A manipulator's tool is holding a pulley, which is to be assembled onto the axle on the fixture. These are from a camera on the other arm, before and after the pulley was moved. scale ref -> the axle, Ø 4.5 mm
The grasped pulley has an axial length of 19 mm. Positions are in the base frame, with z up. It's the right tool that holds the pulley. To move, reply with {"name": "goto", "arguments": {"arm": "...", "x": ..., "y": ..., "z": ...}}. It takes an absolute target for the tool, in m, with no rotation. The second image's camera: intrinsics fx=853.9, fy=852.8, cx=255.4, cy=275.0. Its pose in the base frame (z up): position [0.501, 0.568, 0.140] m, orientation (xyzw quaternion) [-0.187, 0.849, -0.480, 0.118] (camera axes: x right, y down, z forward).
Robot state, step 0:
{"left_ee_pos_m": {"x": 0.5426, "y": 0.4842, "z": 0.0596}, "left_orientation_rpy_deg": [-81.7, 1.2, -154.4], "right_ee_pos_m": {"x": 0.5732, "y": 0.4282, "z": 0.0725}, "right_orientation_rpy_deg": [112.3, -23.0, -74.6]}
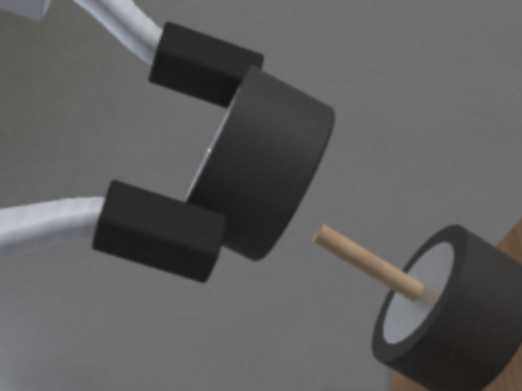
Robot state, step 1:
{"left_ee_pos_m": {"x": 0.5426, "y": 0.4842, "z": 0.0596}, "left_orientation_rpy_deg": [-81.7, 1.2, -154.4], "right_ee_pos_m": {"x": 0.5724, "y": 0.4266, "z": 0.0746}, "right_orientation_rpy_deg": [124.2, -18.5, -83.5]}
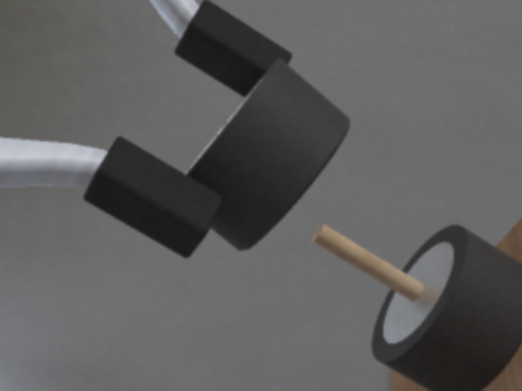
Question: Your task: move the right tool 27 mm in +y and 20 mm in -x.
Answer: {"name": "goto", "arguments": {"arm": "right", "x": 0.5524, "y": 0.4536, "z": 0.0746}}
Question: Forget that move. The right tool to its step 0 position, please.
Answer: {"name": "goto", "arguments": {"arm": "right", "x": 0.5732, "y": 0.4282, "z": 0.0725}}
